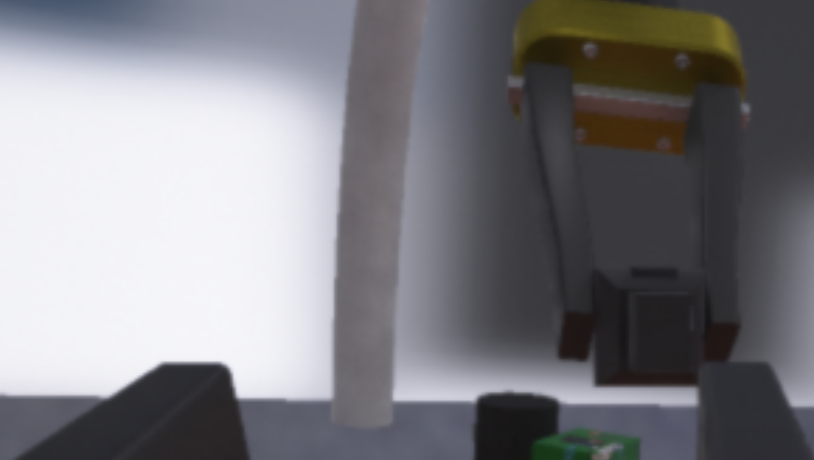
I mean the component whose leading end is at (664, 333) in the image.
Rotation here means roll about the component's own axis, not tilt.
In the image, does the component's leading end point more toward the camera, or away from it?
toward

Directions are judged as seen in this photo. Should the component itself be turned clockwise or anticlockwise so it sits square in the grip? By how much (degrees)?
3° clockwise
